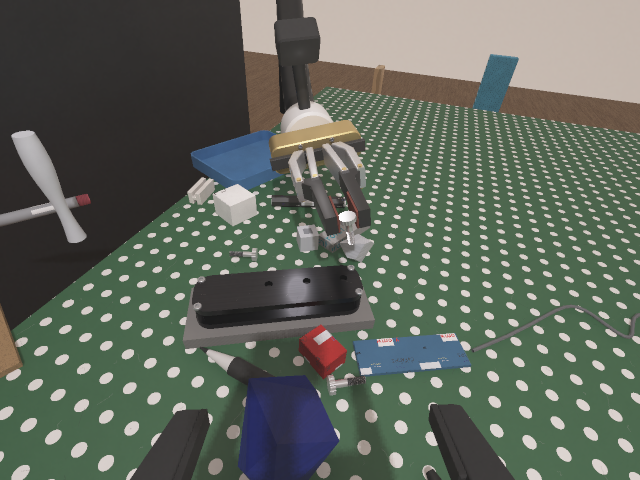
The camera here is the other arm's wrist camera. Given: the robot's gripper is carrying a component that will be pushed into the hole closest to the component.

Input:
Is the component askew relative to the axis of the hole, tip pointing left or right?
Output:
right
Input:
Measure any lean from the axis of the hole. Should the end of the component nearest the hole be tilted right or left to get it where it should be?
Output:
left
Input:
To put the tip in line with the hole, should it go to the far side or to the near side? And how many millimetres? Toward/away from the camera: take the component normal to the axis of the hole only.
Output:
near side, 4.5 mm
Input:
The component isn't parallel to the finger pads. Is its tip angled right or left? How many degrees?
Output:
right, 3°
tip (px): (351, 242)
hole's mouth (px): (343, 277)
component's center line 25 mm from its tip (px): (347, 220)
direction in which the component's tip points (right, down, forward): [0.18, 0.74, 0.65]
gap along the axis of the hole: 38.1 mm
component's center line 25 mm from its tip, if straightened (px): (355, 219)
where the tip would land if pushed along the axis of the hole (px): (346, 274)
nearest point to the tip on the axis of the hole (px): (347, 245)
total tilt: 14°
